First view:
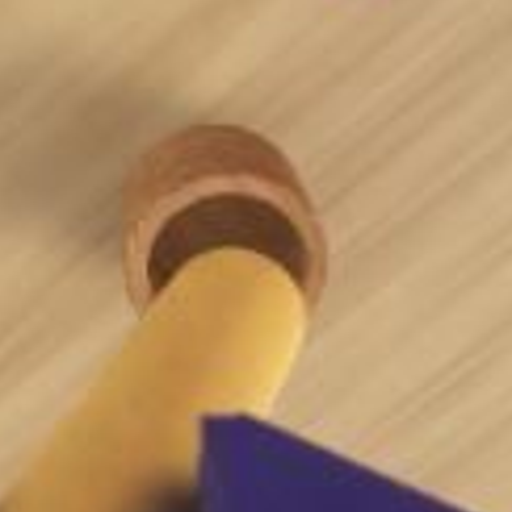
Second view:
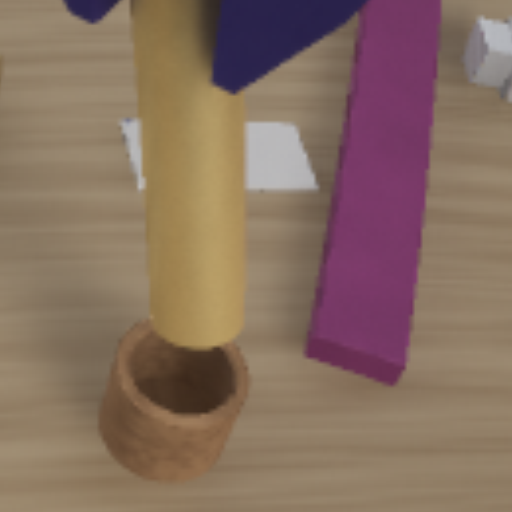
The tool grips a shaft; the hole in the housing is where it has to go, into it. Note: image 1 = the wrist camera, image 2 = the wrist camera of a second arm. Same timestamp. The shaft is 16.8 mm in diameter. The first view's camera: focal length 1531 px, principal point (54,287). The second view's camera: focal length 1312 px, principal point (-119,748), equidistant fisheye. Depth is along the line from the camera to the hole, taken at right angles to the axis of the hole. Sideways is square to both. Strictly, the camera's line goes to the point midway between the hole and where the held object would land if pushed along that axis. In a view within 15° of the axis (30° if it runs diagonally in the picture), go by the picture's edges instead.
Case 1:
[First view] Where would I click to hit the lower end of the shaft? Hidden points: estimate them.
(237,310)
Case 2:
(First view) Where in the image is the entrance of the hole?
(226,269)
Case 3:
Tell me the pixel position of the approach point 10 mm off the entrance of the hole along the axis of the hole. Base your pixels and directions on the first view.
(235,300)
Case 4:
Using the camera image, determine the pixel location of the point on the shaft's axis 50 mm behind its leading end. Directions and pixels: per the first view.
(130,482)
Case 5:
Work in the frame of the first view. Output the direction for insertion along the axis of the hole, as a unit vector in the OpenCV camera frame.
[0.00, -0.39, 0.92]
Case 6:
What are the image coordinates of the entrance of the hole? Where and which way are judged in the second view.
(183,368)
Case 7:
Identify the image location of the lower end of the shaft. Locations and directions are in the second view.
(197,326)
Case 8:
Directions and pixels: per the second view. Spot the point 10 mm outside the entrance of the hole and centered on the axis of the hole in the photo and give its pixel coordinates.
(194,337)
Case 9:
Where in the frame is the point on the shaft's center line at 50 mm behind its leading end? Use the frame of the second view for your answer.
(190,83)
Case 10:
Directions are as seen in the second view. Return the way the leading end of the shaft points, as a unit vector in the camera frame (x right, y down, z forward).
[0.18, 0.53, 0.83]
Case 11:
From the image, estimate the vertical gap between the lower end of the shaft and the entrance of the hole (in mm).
13 mm
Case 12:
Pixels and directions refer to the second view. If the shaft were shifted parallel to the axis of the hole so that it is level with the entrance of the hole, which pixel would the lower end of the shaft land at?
(183,367)
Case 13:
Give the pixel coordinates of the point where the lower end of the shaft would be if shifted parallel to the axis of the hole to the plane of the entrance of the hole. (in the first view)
(225,268)
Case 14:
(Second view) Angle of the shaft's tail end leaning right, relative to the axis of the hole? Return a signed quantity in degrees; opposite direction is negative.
-15.4
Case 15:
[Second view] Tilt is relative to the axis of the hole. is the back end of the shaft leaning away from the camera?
yes
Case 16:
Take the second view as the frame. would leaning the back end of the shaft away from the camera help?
no
